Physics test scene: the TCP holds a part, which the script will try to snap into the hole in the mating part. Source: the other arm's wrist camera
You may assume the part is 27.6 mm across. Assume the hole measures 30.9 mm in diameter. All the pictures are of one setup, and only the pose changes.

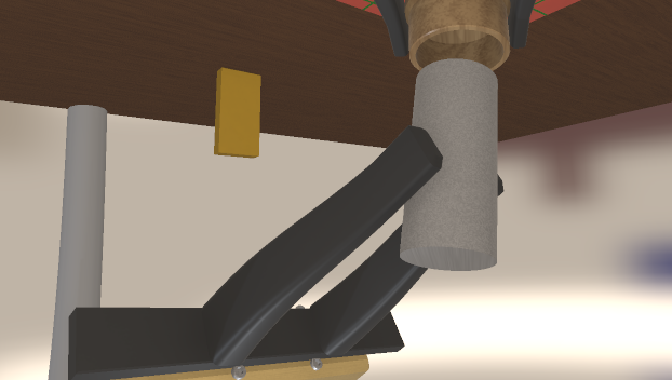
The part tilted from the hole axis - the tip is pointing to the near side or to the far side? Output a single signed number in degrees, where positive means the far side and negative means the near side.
6
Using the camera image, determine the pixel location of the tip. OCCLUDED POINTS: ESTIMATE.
(456, 83)

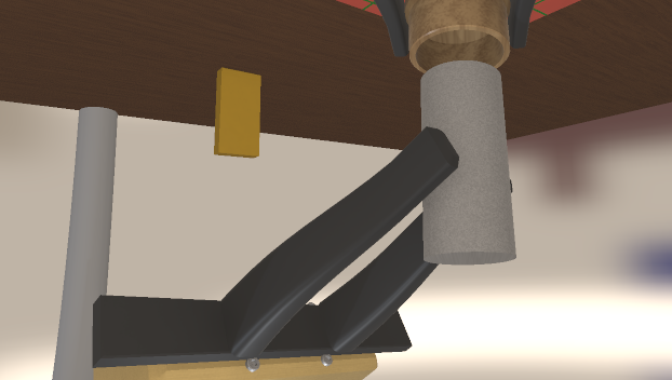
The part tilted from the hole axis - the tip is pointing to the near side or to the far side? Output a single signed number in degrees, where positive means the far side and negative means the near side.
0
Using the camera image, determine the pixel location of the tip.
(460, 81)
